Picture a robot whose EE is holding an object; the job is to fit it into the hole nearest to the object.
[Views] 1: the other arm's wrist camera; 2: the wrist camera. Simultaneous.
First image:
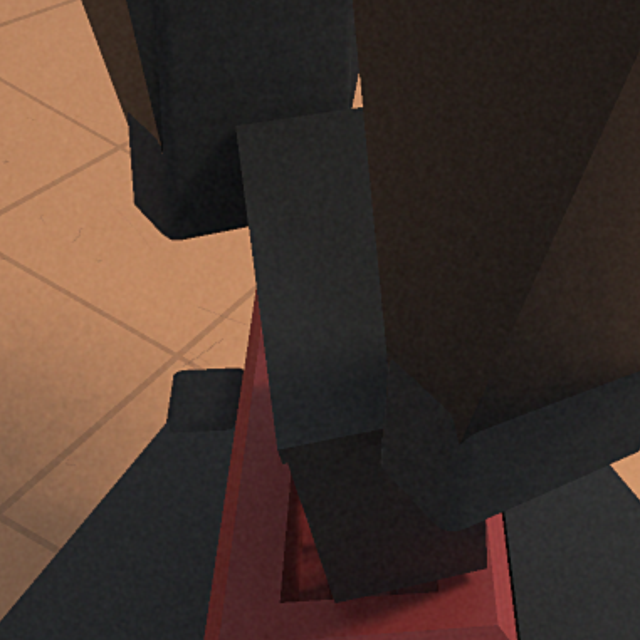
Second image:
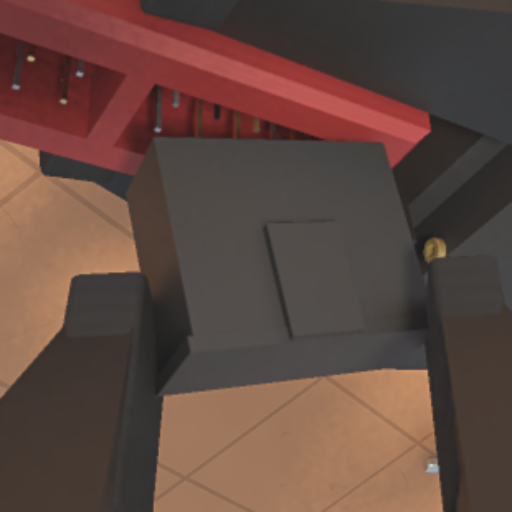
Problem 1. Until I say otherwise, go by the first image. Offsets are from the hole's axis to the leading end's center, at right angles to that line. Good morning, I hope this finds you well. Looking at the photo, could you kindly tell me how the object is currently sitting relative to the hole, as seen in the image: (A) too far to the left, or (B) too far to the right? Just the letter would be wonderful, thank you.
B
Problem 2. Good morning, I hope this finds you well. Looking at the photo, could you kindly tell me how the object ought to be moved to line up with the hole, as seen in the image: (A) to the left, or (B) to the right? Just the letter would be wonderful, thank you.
A
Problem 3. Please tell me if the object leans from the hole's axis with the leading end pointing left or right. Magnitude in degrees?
Right, 3.4°
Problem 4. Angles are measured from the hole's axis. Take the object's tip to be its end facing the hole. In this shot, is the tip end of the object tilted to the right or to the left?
It's tilted to the right.
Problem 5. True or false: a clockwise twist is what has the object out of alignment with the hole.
False
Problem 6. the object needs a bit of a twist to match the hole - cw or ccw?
cw
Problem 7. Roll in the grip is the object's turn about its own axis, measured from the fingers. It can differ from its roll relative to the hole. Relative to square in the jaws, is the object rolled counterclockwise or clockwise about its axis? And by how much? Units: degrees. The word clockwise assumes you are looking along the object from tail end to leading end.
Clockwise, 24.8°
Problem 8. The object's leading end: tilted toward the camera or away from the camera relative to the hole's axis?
Away
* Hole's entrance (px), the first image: [361, 468]
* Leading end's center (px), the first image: [383, 441]
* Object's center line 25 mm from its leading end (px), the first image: [354, 286]
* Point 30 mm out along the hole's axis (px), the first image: [338, 232]
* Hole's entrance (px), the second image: [246, 150]
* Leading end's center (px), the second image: [258, 165]
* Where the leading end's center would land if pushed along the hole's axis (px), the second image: [257, 142]
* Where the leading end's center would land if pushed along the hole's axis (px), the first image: [385, 469]
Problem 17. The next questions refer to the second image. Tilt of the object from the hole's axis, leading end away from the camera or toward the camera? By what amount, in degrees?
Toward, 8.5°
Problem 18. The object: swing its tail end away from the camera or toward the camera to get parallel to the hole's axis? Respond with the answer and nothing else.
Toward
